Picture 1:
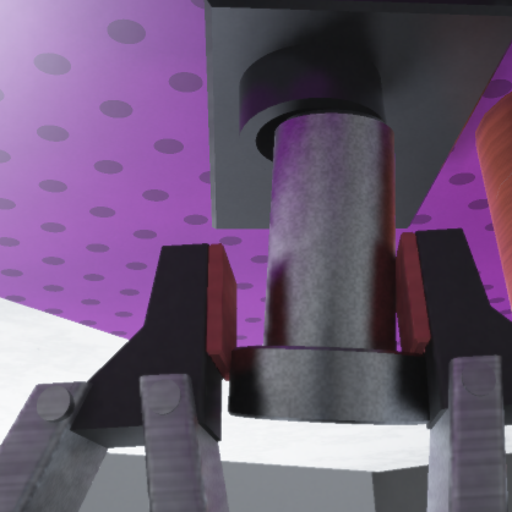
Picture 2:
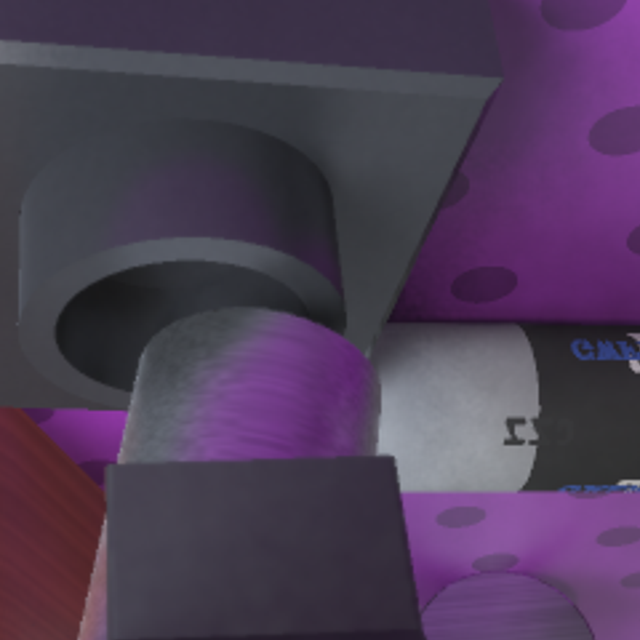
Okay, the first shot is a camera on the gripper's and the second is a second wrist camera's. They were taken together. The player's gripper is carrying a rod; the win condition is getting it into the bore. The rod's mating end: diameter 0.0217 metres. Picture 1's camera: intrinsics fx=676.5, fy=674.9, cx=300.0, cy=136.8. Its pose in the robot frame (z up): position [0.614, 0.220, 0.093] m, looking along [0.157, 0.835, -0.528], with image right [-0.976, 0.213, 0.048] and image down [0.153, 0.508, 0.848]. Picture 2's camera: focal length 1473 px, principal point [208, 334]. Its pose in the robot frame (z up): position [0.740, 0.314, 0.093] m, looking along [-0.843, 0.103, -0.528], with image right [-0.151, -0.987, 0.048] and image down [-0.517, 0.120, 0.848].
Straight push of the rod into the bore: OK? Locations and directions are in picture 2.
No. Tilt the rod's back end 11° right and 6° away from the camera, pivoting on its tip. Move the rod 6.7 mm left and 4.3 mm towards the camera. Then push it straight in.
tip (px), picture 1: [334, 129]
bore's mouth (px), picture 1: [313, 140]
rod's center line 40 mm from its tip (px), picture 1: [329, 359]
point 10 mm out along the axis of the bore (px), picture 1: [316, 186]
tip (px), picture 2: [261, 375]
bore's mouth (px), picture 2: [183, 333]
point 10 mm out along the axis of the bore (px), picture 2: [187, 434]
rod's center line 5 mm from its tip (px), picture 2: [254, 421]
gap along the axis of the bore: 2.3 mm
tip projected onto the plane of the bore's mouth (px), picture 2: [259, 354]
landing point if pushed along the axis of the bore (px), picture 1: [333, 119]
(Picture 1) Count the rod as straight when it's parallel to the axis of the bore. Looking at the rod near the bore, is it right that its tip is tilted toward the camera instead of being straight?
Yes
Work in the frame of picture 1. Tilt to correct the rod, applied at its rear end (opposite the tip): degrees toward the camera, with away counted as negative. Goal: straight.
11°
